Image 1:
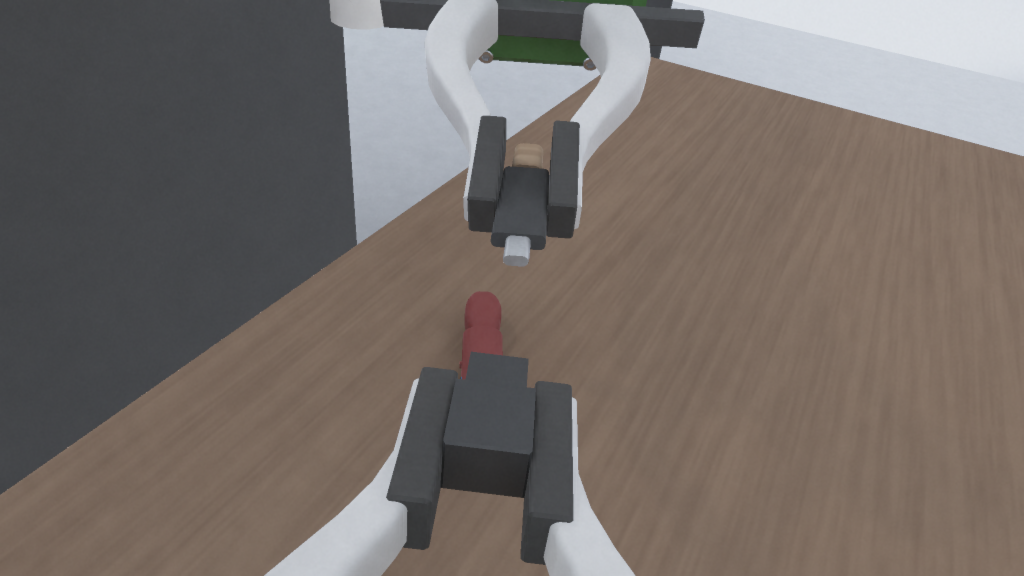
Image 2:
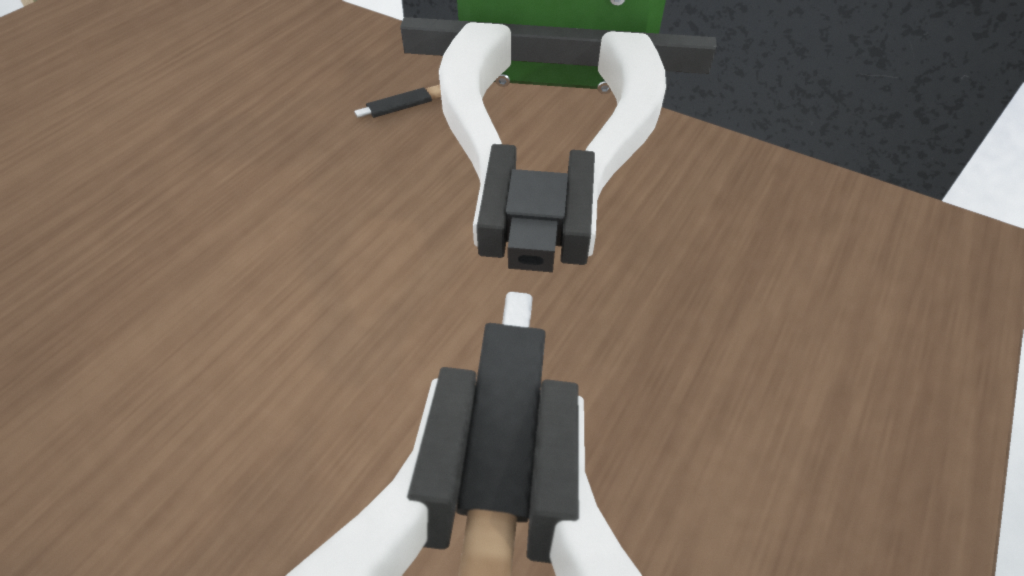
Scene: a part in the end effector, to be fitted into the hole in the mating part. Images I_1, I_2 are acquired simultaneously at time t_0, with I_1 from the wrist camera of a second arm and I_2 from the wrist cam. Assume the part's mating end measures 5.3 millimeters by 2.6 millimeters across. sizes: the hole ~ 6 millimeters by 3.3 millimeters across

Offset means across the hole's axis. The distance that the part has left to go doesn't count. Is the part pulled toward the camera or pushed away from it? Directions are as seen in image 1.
pulled
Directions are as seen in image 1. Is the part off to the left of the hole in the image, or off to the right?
It's off to the right.
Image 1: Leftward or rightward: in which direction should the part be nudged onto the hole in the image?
Leftward
